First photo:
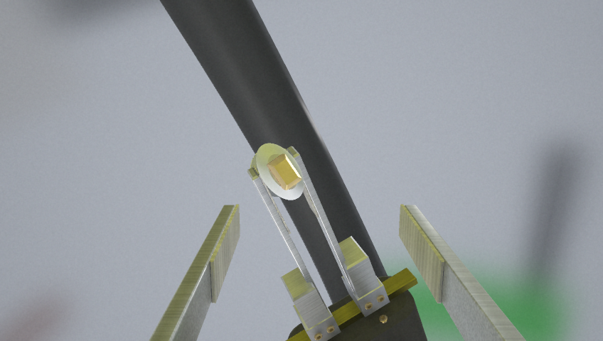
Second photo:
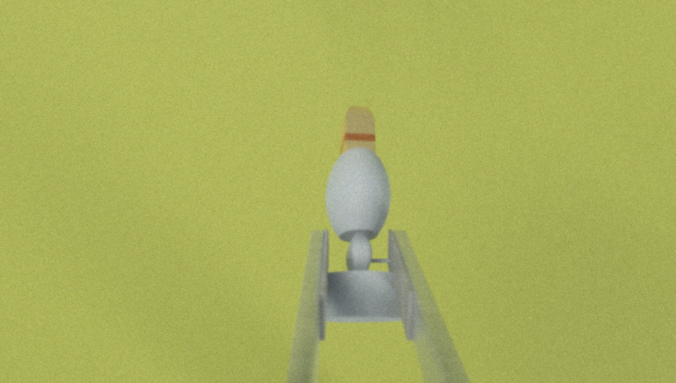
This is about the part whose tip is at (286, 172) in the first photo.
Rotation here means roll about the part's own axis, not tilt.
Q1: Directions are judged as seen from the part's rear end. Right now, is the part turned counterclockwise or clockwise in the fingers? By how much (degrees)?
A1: 6° clockwise

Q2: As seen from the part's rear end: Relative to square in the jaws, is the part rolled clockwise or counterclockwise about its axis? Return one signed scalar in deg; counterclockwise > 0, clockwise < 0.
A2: -6

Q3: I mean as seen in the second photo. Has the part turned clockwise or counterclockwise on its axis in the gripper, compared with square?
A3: clockwise
